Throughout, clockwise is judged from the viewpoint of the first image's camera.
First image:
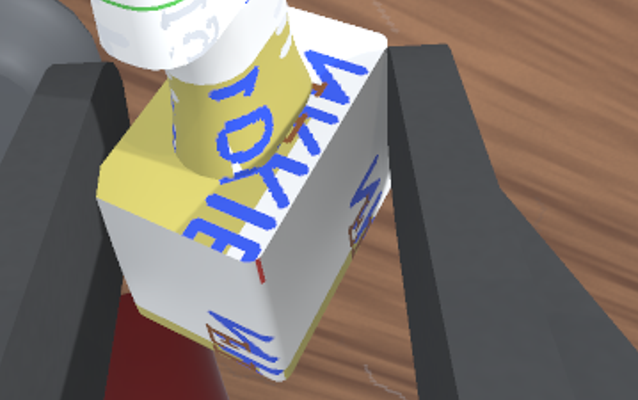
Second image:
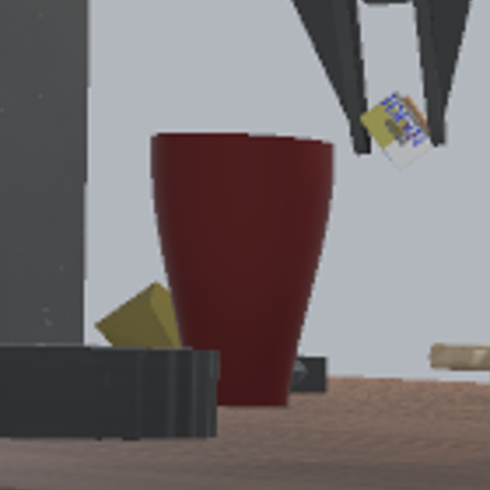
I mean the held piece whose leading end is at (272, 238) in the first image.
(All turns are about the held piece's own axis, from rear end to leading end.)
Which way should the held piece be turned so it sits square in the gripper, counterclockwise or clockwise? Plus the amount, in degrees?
29° counterclockwise
